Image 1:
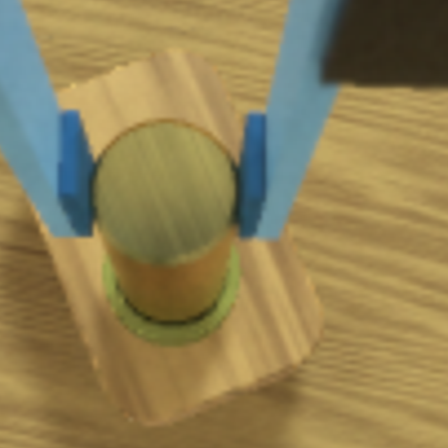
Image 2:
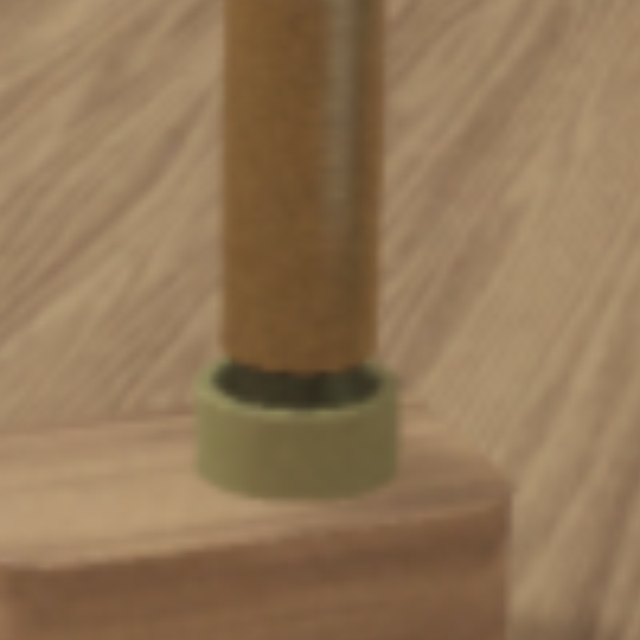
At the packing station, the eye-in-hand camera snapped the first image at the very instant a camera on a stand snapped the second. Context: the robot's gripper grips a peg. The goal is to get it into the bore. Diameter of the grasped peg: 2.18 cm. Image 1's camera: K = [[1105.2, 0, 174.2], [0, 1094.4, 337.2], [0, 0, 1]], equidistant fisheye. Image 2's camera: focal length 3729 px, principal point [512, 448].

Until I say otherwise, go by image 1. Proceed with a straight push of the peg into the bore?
Yes. It's lined up and straight, so slide it straight in.

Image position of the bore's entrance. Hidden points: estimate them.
[171, 272]

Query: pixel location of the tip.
[171, 268]

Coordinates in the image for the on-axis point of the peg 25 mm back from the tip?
[169, 244]

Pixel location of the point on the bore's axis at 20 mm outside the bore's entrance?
[169, 254]

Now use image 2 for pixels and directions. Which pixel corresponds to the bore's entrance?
[297, 380]

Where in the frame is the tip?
[298, 352]

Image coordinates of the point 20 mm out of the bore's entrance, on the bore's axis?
[300, 242]

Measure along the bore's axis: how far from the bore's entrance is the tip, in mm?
4.1 mm

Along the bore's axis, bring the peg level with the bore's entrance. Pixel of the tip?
[297, 380]

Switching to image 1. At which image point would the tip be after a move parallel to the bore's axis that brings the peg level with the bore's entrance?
[172, 272]

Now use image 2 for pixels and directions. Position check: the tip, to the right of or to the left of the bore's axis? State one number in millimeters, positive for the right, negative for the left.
0.0
